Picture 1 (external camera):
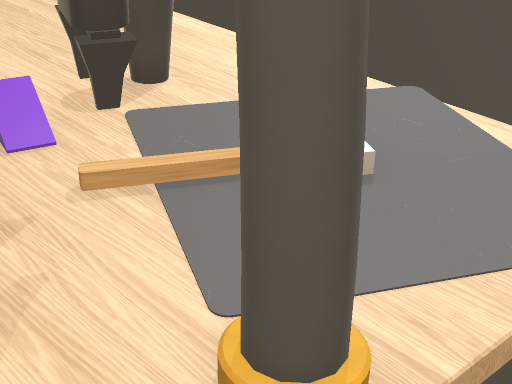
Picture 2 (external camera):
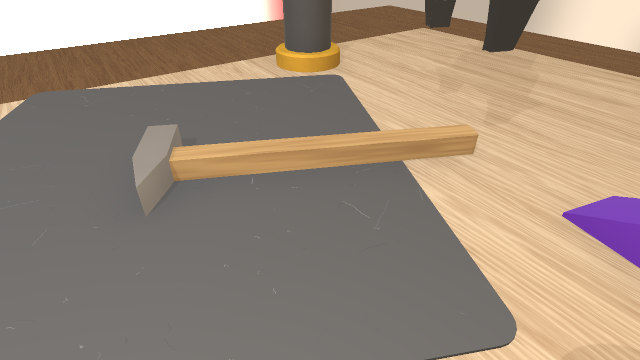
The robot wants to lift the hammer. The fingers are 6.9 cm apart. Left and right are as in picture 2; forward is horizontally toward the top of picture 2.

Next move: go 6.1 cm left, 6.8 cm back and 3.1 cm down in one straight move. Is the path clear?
Yes
